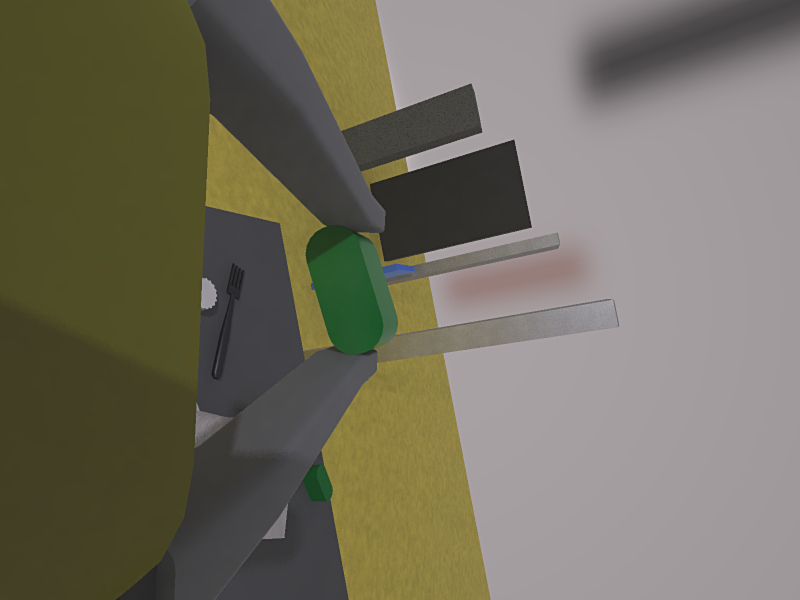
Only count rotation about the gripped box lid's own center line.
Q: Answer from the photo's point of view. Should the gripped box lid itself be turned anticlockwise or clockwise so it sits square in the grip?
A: Clockwise
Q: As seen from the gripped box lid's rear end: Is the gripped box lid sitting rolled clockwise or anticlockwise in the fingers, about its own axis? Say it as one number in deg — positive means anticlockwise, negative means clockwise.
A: 21
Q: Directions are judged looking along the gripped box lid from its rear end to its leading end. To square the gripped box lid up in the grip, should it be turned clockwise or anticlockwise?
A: Clockwise
